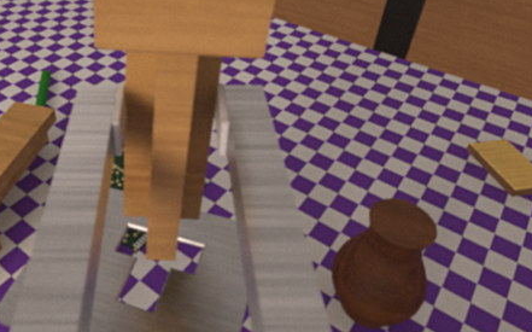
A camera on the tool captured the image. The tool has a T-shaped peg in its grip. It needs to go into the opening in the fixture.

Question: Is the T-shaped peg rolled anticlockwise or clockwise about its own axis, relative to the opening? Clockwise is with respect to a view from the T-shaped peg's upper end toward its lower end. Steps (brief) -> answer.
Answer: Across its lower end, its midline runs from (125,229) to (196,232)
Matched to the opening, that would run from (128,220) to (194,241)
So it's rolled about 19° anticlockwise
Answer: anticlockwise
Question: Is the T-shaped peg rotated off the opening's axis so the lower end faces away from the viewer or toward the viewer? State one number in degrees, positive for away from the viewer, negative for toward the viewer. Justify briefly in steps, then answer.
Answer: If it were straight, the T-shaped peg would be seen about 38° from end-on
It's seen about 42° from end-on
Its upper end leans 42 - 38 = 4° away from the viewer, so its lower end points toward the viewer
Answer: -4
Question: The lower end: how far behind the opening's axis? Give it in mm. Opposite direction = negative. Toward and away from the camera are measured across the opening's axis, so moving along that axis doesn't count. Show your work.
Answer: Lower end at (161,230), opening at (150,268)
Gap along the axis ≈ 16.8 mm
Pushed straight in, it lands at (161,259)
Its miss has a component of 8.3 px away from the viewer
Scale that way ≈ 2.32 px/mm
Offset = 8.3 / 2.32 = 3.6 mm
Answer: 3.6
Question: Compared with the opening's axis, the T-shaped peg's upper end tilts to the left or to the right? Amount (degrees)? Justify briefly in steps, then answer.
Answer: Lower end at (161,230)
50 mm back along its center line: (170,114)
If it were straight, that would be at (157,120)
The difference has a component of 13.2 px to the right
At about 3.41 px/mm, that's 13.2 / 3.41 = 3.9 mm
Its upper end leans asin(3.9 / 50) = 4° that way, so its lower end points to the left
Answer: right, 4 degrees
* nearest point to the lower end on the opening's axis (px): (149,239)
